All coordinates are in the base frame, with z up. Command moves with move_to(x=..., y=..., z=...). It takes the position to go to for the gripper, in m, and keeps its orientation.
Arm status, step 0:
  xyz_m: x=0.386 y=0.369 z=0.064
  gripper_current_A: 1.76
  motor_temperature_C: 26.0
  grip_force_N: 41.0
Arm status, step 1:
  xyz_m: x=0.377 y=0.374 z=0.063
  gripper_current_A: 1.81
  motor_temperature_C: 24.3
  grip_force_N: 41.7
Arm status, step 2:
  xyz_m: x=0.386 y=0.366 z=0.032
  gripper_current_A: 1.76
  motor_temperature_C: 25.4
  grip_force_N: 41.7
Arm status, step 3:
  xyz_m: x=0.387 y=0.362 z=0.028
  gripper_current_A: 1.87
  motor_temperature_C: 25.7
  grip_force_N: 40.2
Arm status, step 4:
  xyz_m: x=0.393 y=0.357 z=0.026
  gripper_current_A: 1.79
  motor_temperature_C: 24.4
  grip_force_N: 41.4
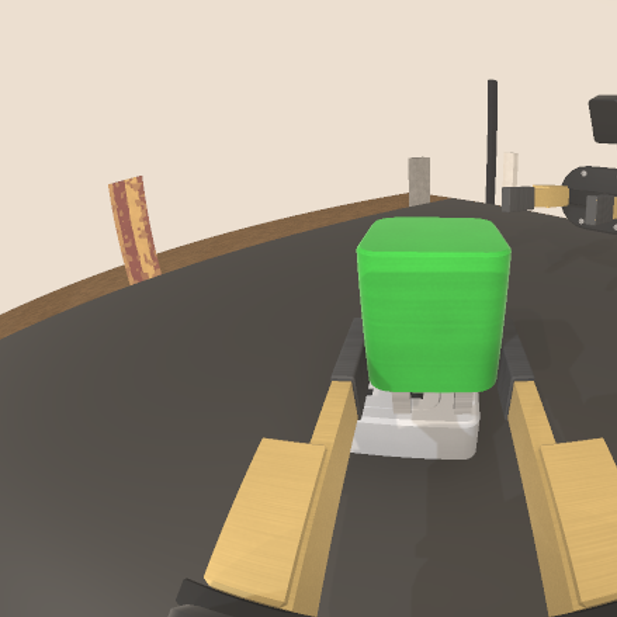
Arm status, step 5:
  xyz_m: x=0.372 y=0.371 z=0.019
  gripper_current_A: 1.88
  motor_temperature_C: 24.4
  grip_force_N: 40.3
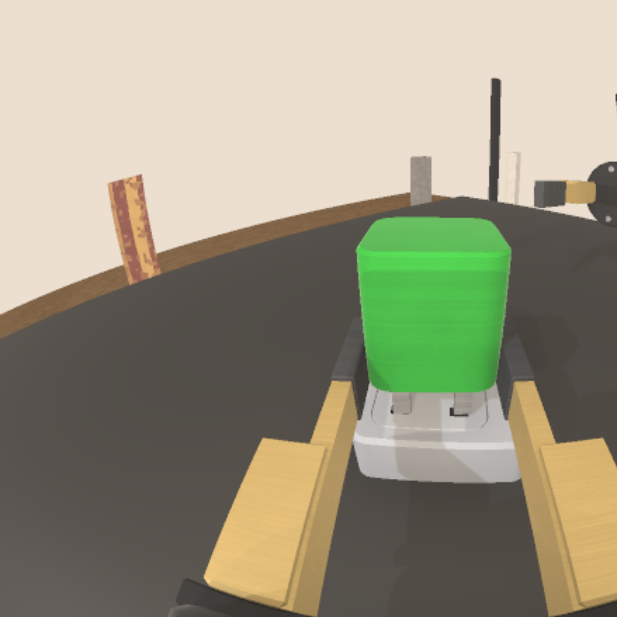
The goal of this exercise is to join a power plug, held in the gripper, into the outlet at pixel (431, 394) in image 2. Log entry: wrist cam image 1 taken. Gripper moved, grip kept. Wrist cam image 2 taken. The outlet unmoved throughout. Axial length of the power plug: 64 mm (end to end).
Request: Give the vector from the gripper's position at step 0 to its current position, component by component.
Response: x=-0.014 y=0.002 z=-0.045
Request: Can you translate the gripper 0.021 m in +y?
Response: move_to(x=0.372, y=0.392, z=0.019)
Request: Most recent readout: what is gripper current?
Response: 1.88 A
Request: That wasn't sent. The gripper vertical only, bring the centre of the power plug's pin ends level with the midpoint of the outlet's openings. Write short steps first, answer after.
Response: Now at x=0.372 y=0.371 z=0.019
Move by x=0.000 y=0.000 z=-0.001
x: 0.372 + 0.000 = 0.372
y: 0.371 + 0.000 = 0.371
z: 0.019 - 0.001 = 0.018
Answer: move_to(x=0.372, y=0.371, z=0.018)
